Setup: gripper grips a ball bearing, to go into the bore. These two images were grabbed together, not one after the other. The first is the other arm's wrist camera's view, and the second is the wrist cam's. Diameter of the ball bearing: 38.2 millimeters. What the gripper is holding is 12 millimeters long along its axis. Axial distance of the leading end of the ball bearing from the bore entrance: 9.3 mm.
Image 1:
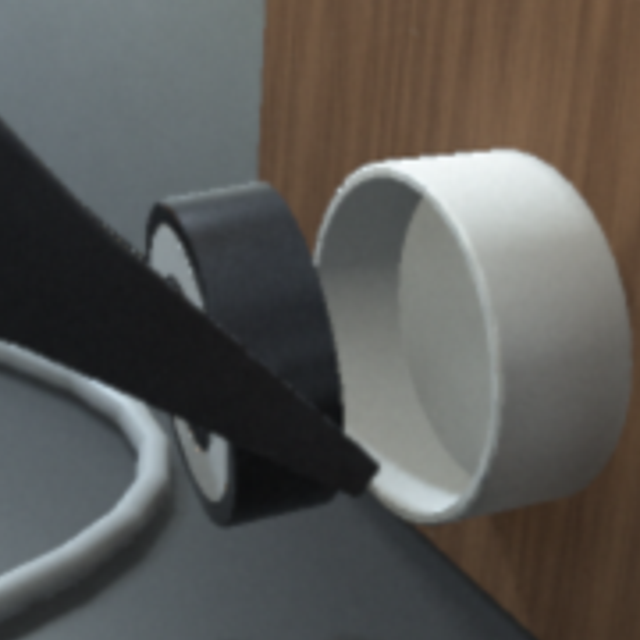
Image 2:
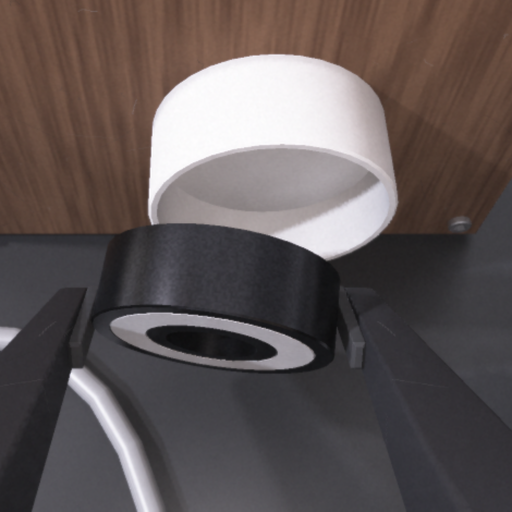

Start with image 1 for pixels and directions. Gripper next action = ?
Tilt the ball bearing's back end 2.7° toward the top of the picture and 10.8° nearer to the camera, pivoting on its leading end. Shift the ball bearing 0.0021 m toward the bottom of the picture and 0.0084 m nearer to the camera. Then guide it straight in.
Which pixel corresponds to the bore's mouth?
(394, 344)
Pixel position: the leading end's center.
(287, 342)
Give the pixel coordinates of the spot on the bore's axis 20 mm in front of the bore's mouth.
(236, 369)
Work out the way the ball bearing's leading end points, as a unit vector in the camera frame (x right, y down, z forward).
[0.95, -0.17, 0.25]
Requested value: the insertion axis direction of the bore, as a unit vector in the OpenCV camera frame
[0.90, -0.10, 0.42]
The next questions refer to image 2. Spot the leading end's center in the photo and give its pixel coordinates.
(222, 270)
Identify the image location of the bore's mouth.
(271, 215)
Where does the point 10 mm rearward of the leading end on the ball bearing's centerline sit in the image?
(213, 330)
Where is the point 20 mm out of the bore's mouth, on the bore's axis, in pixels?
(277, 327)
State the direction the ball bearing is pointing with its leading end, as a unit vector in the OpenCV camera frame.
[0.15, -0.90, 0.41]
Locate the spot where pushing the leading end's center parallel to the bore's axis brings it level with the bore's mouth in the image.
(221, 221)
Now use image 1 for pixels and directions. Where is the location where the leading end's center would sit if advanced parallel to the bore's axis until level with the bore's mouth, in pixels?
(356, 332)
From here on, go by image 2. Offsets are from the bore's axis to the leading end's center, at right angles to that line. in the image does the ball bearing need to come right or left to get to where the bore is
right
